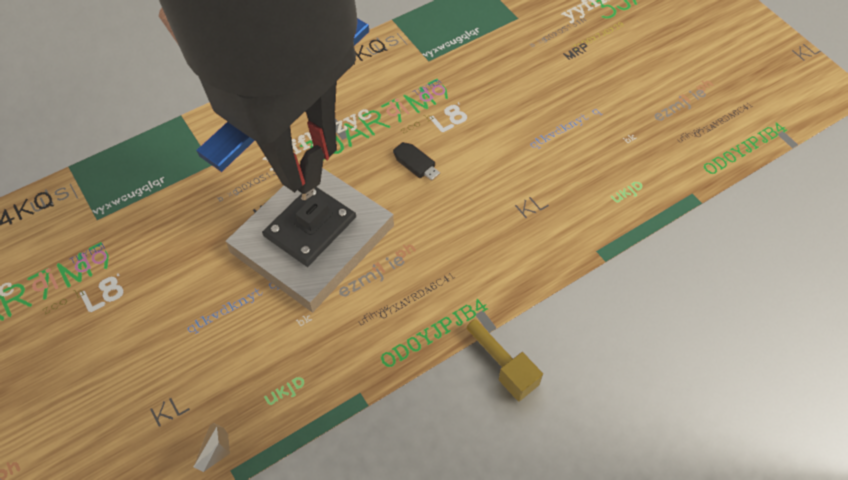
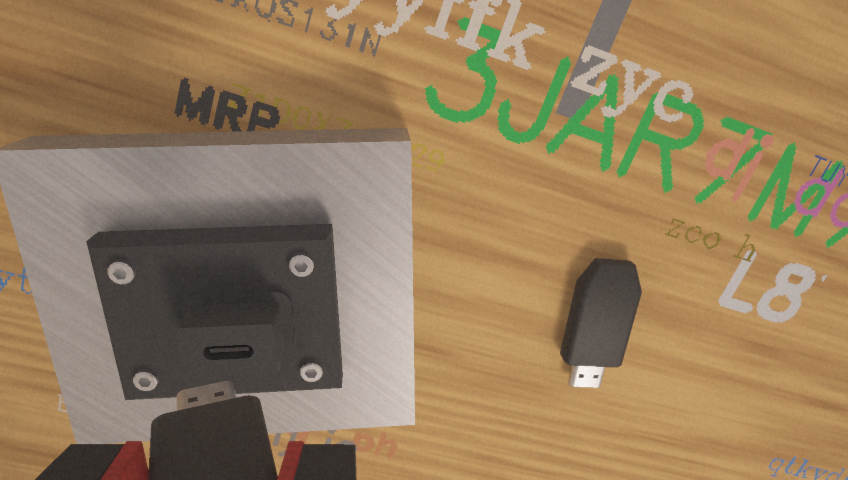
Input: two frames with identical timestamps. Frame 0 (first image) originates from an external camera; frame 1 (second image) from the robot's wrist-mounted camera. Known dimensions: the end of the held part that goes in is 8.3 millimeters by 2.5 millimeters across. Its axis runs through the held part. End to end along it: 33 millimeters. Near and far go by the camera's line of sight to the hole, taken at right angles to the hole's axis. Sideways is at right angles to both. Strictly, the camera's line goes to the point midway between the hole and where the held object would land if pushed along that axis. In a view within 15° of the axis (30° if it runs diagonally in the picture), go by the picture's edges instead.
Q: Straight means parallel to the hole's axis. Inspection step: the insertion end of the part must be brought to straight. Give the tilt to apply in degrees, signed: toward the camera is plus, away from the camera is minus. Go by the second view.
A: 8°

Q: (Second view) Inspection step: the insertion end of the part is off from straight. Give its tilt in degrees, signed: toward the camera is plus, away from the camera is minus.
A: -8°

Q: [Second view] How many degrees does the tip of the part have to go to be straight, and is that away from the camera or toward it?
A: 8°, toward the camera

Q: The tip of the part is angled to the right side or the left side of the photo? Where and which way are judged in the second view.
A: It is angled to the left side.

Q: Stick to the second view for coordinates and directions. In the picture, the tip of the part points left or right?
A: left

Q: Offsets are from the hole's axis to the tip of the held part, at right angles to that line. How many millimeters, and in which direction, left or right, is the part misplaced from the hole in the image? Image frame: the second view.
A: 1 mm, left

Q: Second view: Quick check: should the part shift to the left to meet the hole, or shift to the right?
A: It should shift to the right.

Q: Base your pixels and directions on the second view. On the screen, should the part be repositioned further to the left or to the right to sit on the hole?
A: It should be repositioned further to the right.
